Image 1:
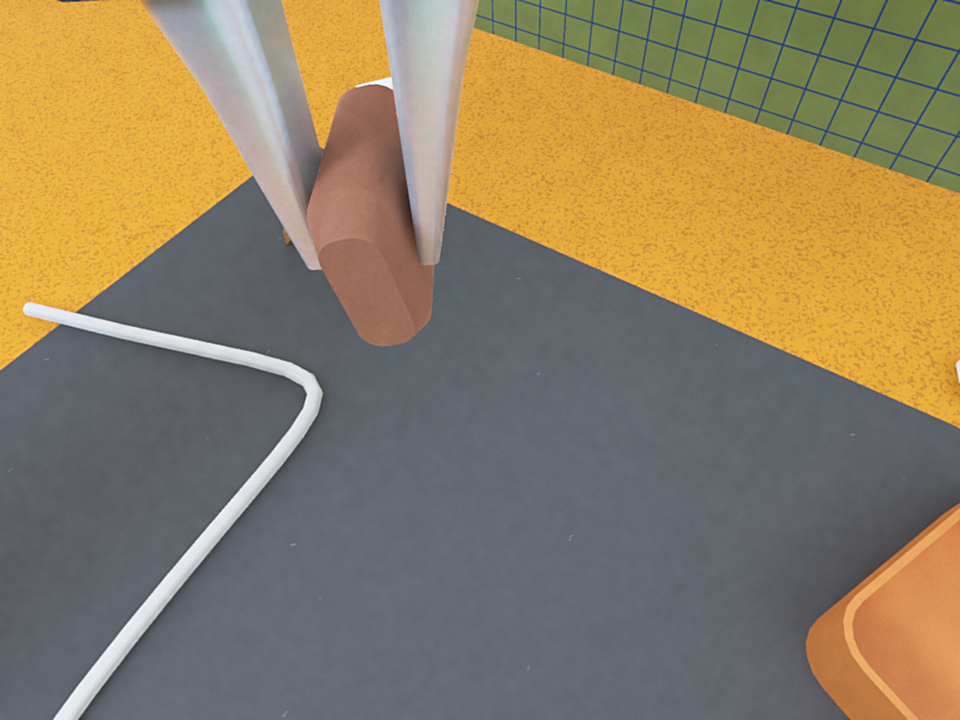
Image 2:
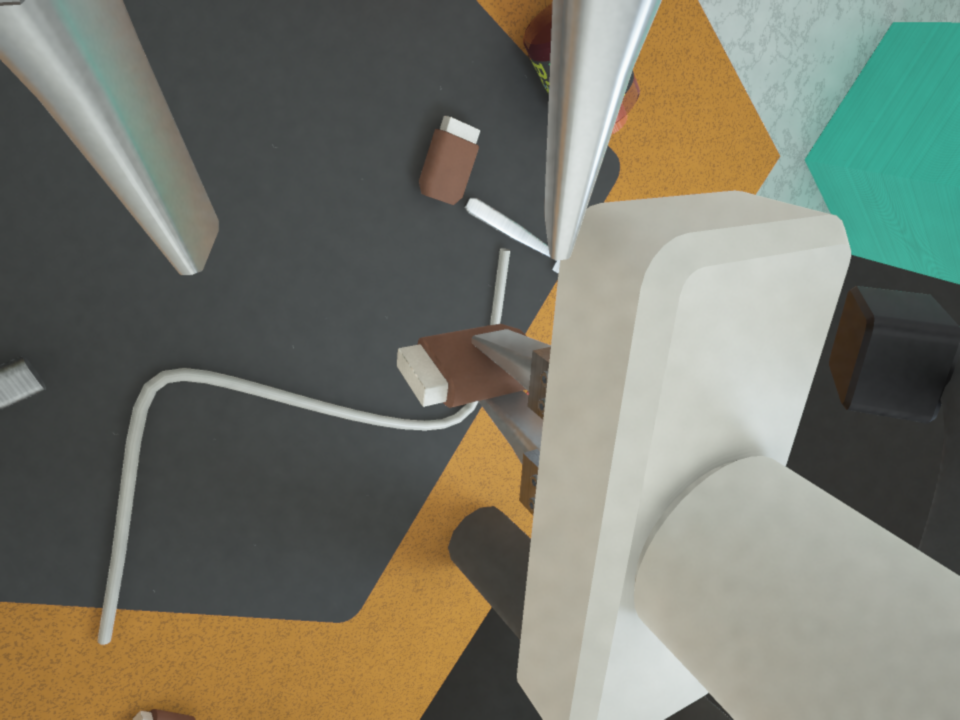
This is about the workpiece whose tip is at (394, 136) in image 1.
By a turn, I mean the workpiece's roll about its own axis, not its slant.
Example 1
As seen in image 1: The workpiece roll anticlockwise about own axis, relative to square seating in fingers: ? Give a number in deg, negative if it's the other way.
+11
